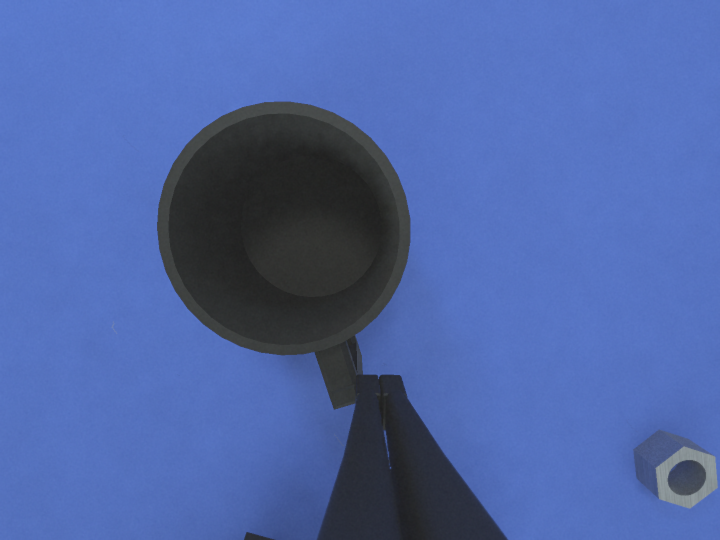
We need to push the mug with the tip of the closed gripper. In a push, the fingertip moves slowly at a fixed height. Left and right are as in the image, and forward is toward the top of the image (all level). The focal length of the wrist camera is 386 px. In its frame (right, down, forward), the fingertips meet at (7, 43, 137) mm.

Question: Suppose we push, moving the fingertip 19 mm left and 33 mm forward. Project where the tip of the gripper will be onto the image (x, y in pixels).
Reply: (323, 299)

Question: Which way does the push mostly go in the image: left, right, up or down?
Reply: up

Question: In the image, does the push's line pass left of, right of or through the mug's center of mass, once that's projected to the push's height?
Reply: Through it

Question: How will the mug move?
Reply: It slides along with almost no turn.
